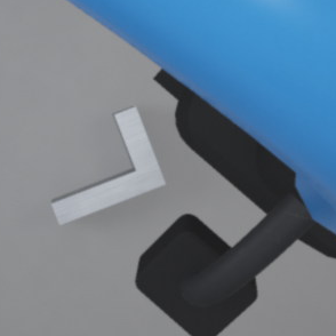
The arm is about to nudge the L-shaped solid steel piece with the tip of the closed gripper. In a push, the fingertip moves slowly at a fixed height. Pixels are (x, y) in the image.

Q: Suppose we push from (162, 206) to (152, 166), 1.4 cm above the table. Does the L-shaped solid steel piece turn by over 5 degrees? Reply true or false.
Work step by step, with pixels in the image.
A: In the image, it goes mostly up.
The center of mass is at (116, 173).
The push's line passes right of the center of mass.
Pushing up, right of the center of mass, turns it counterclockwise.
Answer: true
